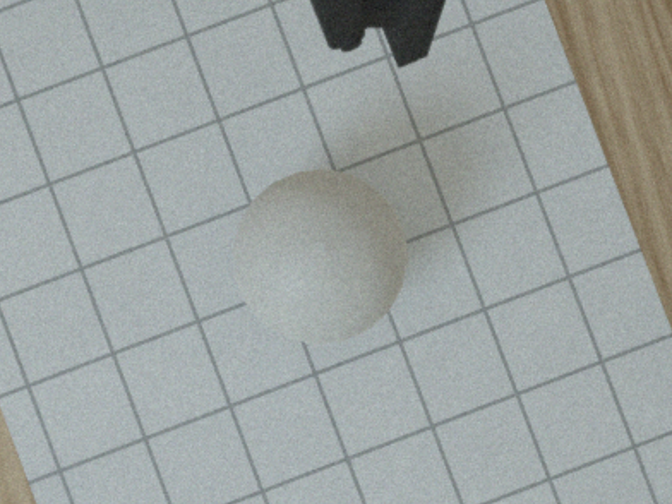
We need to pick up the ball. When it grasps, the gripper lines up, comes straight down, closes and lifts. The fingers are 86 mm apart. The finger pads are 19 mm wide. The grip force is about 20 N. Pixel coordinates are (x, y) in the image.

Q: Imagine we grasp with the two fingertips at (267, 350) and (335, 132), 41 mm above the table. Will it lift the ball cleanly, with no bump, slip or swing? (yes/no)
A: yes
